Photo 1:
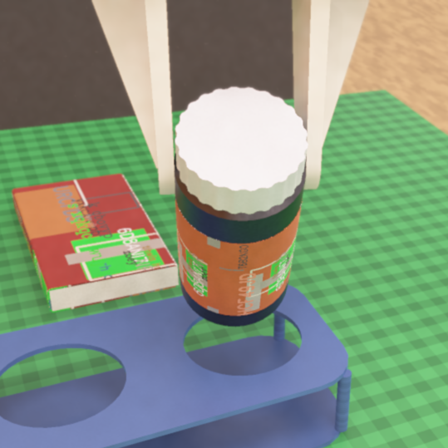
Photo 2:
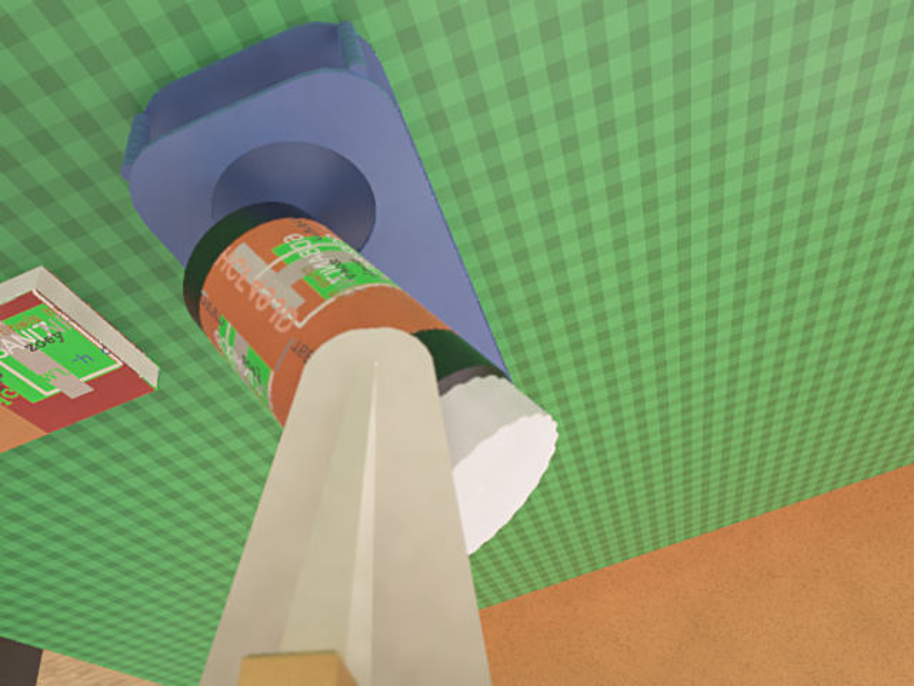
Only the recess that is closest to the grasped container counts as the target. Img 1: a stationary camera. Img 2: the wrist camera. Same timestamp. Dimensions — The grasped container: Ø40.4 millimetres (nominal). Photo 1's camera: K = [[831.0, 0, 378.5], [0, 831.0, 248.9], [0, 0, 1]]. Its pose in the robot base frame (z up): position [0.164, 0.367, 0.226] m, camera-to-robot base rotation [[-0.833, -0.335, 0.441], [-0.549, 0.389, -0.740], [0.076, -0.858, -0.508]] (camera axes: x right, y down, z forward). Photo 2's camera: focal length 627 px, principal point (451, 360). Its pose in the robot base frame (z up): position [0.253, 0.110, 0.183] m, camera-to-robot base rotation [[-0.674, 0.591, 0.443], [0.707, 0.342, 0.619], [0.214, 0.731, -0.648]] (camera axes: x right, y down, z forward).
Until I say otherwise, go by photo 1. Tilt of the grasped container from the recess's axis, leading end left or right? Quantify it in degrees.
2° left
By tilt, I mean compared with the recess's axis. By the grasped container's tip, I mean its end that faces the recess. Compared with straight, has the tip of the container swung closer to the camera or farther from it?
farther
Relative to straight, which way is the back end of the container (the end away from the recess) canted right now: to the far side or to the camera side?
Camera side
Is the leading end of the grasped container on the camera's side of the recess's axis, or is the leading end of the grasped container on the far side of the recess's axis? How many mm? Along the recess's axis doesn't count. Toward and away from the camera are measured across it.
11.7 mm to the far side
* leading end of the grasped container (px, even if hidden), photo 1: (234, 281)
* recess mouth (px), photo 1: (243, 338)
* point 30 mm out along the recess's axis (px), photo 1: (242, 271)
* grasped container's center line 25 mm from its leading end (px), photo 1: (236, 247)
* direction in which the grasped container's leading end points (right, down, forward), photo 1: [-0.17, 0.51, 0.84]
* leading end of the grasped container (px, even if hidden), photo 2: (256, 271)
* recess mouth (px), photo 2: (296, 215)
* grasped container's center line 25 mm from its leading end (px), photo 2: (307, 321)
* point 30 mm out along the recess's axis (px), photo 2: (303, 286)
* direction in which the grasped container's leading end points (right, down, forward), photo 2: [-0.65, -0.55, 0.52]
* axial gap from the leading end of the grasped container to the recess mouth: 18.4 mm
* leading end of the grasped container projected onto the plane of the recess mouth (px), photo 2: (255, 229)
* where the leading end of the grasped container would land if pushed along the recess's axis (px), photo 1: (235, 320)
